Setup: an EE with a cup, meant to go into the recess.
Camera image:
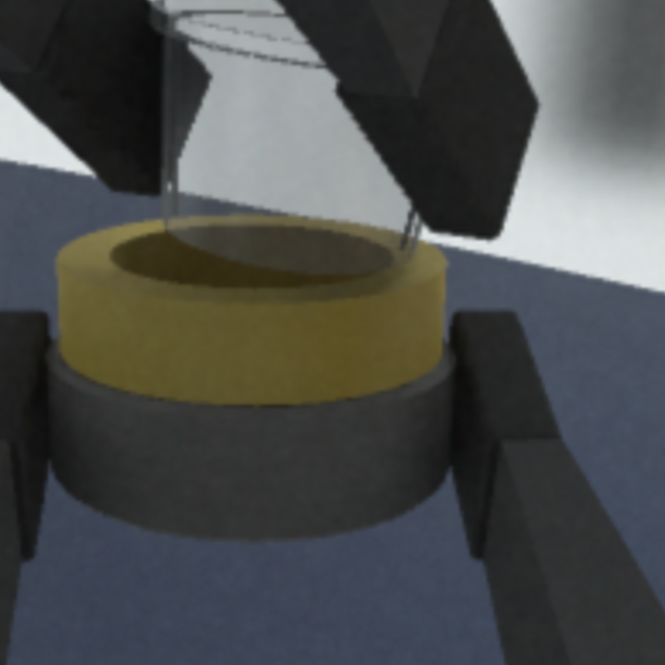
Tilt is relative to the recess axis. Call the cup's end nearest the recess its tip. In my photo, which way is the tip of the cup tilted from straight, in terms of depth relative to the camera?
Away from the camera
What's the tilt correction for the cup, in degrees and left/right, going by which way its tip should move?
7° right
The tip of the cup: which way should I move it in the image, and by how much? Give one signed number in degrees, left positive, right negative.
-7°
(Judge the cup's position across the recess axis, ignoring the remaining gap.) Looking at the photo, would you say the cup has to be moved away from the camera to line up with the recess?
Yes
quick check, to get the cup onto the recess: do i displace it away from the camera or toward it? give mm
away from the camera, 2.7 mm
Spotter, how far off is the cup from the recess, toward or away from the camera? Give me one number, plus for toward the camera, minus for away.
+2.7 mm
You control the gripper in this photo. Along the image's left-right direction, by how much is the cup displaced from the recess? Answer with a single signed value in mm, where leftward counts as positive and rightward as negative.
-4.0 mm
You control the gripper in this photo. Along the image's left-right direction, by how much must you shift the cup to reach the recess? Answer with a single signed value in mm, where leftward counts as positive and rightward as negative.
+4.0 mm
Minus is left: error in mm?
4.0 mm
